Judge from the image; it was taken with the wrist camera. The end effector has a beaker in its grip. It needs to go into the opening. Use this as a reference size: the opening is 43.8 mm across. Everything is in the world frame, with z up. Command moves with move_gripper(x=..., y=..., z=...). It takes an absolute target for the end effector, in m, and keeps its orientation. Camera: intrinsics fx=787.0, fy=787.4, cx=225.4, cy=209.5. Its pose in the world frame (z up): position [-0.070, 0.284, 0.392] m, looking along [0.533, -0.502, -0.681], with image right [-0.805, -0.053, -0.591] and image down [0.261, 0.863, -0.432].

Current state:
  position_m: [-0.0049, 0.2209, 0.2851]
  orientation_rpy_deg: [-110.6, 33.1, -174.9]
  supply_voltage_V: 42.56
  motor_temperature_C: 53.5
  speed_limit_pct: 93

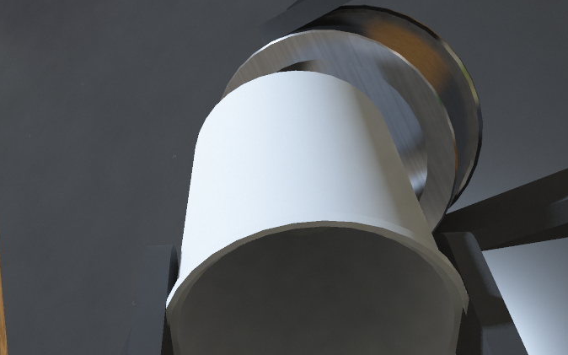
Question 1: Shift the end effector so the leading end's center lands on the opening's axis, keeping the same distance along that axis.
move_gripper(x=-0.0075, y=0.2236, z=0.2820)

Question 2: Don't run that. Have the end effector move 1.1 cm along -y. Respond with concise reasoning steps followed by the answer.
Now at [-0.0049, 0.2209, 0.2851]
Move by [0.0000, -0.0110, 0.0000]
x: -0.0049 + 0.0000 = -0.0049
y: 0.2209 - 0.0110 = 0.2099
z: 0.2851 + 0.0000 = 0.2851
Final answer: move_gripper(x=-0.0049, y=0.2099, z=0.2851)
